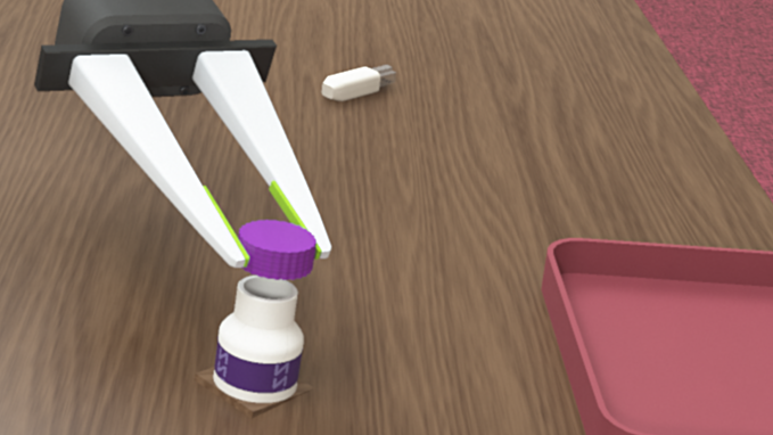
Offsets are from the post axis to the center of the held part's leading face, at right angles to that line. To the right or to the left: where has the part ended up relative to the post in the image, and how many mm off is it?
To the right, 1.0 mm
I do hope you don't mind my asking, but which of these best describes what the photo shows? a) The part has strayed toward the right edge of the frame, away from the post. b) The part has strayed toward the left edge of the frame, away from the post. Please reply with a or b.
a
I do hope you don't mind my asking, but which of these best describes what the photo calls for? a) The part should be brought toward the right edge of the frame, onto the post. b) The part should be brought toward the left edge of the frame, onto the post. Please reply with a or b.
b
